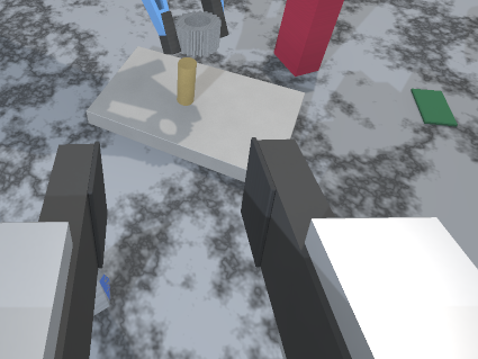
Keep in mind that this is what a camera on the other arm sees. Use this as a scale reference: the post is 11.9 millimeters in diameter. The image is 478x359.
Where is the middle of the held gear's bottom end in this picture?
(196, 45)

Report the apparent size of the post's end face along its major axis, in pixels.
19 px

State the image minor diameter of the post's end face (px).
12 px

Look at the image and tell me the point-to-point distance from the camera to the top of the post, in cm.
26.0 cm

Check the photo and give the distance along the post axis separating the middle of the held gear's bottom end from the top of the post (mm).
17.8 mm

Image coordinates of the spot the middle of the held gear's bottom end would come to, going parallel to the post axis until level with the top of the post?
(195, 67)

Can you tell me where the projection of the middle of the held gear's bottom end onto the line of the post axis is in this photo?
(188, 40)

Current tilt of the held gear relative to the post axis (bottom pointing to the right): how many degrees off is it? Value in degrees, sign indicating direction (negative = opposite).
2

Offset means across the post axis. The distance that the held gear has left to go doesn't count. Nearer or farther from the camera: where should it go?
farther

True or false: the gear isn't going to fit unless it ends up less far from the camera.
False

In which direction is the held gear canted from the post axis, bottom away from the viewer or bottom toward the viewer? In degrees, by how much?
toward, 8 degrees
